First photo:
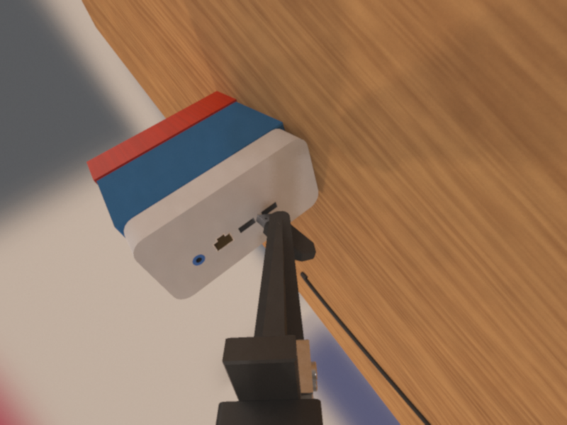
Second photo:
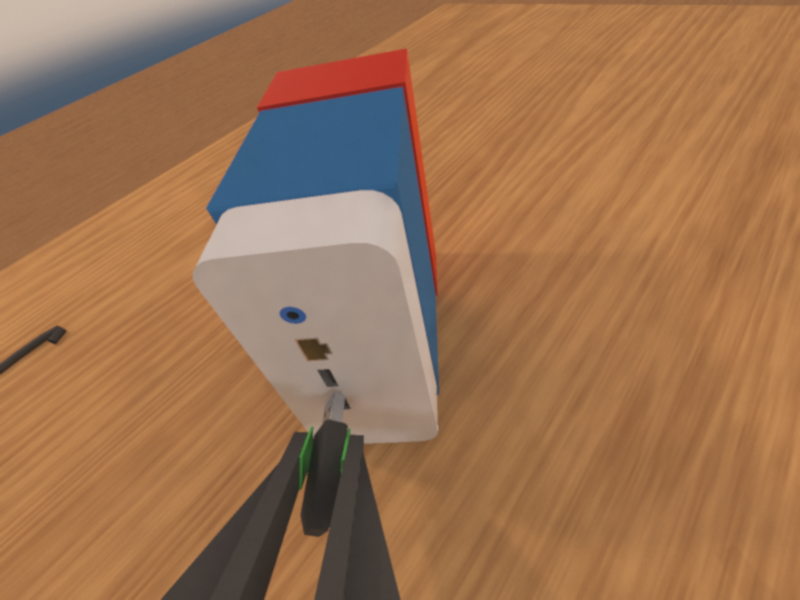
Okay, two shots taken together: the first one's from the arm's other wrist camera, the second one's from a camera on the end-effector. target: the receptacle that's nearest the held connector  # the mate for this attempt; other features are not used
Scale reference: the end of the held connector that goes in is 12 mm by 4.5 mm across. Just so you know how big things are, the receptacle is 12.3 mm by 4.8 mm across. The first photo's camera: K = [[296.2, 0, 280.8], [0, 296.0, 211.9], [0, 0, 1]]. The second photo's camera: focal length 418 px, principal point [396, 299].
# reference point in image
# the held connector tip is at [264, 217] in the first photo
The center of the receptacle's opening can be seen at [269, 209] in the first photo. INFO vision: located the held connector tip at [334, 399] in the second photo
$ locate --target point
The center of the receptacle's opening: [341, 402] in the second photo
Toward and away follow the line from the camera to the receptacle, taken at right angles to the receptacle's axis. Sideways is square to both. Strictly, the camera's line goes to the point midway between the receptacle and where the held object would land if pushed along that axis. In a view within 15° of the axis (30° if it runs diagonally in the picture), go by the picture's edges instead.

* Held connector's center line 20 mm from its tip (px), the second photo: [327, 451]
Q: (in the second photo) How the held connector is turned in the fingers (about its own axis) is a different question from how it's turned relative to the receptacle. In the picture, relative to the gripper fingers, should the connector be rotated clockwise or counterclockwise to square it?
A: It should be rotated counterclockwise.
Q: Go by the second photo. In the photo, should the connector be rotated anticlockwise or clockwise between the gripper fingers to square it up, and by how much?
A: It should be rotated 22° anticlockwise between the fingers.
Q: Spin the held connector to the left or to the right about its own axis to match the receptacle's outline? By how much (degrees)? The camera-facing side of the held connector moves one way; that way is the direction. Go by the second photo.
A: 35° left
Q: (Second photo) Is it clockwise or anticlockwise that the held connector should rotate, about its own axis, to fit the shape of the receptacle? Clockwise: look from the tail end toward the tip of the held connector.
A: Anticlockwise
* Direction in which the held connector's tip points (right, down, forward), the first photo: [-0.57, -0.46, 0.68]
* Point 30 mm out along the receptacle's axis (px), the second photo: [331, 479]
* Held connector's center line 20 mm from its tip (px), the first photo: [281, 232]
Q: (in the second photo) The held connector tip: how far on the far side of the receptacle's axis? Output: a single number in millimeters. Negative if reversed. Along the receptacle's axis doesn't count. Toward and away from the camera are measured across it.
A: -5.8
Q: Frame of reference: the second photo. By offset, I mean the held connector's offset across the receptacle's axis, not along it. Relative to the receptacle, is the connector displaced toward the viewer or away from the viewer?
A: Toward the viewer
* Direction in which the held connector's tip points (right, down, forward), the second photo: [0.03, -0.75, 0.66]
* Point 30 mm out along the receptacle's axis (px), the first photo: [296, 232]
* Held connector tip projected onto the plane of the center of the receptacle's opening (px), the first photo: [262, 215]
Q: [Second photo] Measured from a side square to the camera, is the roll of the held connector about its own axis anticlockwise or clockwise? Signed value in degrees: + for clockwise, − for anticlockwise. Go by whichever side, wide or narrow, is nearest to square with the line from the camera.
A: +14
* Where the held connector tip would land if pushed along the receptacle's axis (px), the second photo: [335, 394]
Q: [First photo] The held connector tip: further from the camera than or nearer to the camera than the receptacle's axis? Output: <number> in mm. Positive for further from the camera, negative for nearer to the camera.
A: -1.5
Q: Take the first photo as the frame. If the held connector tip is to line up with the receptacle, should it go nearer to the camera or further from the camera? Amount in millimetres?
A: 1.5 mm further
